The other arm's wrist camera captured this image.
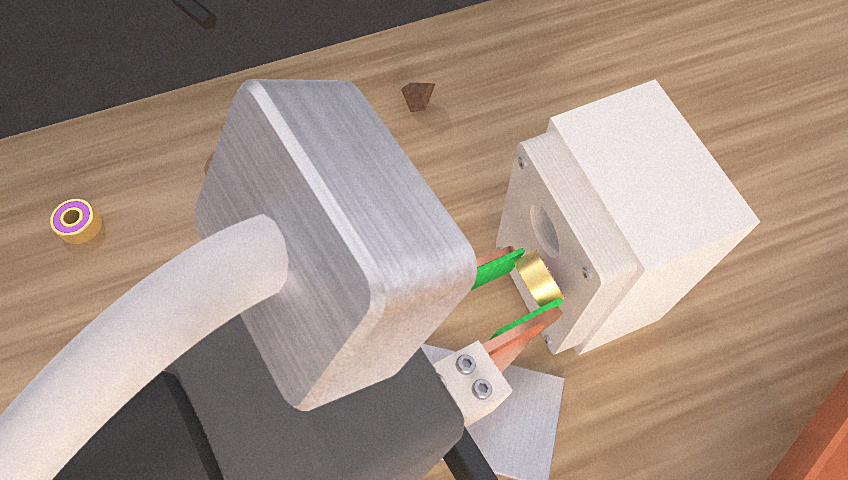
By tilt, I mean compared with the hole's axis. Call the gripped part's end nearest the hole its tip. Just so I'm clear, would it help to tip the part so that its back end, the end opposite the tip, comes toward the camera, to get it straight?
Yes
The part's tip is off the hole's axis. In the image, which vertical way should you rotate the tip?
Down
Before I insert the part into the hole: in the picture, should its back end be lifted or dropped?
Lifted
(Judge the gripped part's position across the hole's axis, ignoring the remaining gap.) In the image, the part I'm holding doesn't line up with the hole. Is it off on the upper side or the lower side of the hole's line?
lower
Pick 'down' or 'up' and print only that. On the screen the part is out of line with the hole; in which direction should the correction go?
up
